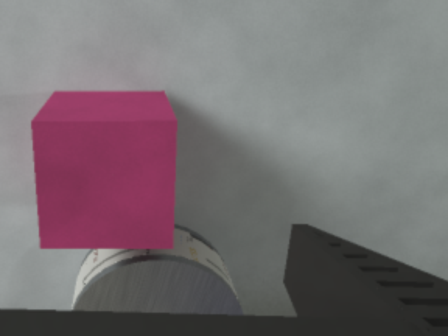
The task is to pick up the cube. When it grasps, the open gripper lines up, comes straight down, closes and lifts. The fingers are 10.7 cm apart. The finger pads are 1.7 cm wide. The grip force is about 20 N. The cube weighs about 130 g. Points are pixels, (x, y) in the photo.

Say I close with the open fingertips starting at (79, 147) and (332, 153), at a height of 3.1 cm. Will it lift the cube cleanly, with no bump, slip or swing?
No
